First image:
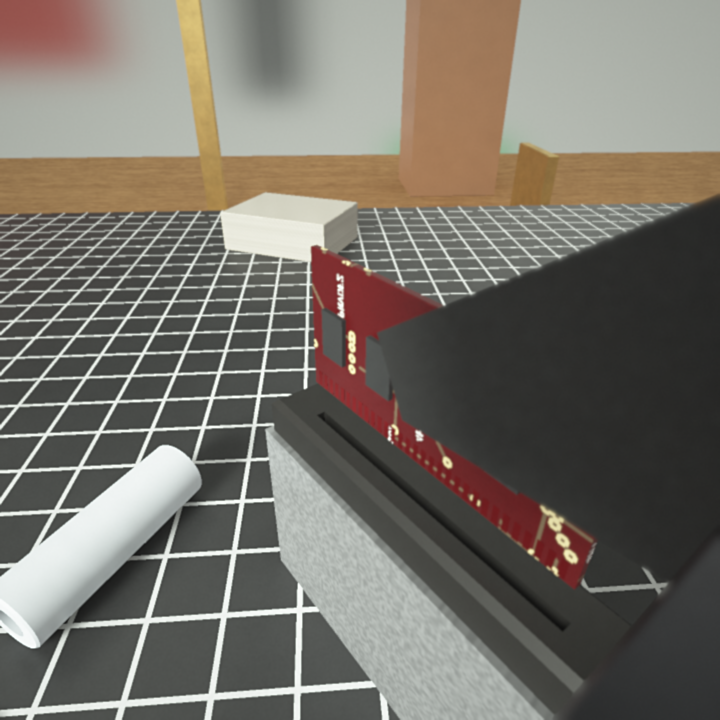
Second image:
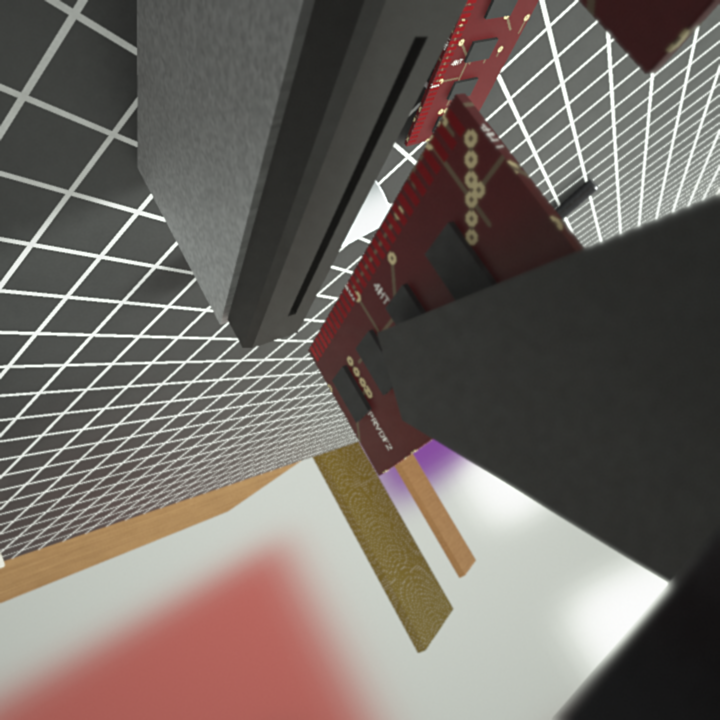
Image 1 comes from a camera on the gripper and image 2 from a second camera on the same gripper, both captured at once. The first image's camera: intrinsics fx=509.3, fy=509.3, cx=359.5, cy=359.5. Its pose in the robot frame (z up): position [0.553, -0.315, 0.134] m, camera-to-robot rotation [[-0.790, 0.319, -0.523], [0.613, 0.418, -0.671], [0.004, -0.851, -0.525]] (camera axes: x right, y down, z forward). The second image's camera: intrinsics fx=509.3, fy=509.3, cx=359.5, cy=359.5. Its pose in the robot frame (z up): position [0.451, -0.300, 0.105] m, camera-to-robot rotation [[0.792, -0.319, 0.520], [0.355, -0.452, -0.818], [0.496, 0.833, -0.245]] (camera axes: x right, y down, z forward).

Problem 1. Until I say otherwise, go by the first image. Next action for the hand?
It's lined up and straight, so slide it straight in.
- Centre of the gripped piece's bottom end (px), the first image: (418, 460)
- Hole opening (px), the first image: (416, 496)
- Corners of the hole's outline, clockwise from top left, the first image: (318, 416), (325, 412), (567, 620), (559, 628)
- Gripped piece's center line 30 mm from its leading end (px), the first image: (432, 311)
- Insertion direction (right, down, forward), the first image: [0.00, 0.85, 0.53]
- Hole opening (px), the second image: (337, 217)
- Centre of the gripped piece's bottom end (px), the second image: (362, 259)
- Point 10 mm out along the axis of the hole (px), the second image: (365, 262)
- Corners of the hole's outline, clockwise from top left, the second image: (412, 41), (425, 41), (296, 312), (287, 315)
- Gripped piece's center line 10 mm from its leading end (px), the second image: (392, 306)
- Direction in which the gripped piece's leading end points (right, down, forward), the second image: [-0.49, -0.83, 0.25]
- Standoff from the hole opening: 9 mm
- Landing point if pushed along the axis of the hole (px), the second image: (336, 218)
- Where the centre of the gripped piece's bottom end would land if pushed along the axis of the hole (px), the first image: (415, 495)

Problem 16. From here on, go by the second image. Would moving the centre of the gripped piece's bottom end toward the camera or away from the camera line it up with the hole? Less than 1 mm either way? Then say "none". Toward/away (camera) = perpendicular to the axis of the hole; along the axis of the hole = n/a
none
